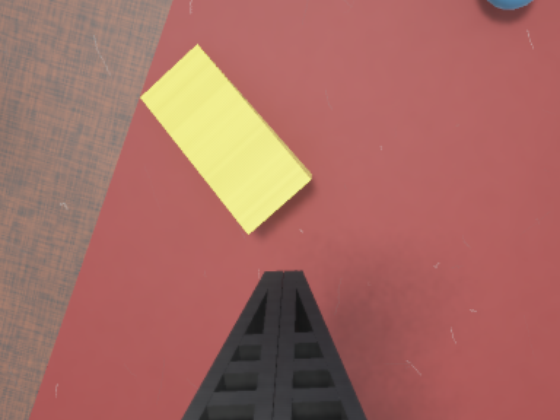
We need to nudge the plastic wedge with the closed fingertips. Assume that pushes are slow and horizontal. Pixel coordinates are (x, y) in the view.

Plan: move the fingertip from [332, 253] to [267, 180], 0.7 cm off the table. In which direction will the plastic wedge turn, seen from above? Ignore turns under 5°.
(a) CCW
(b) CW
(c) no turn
c
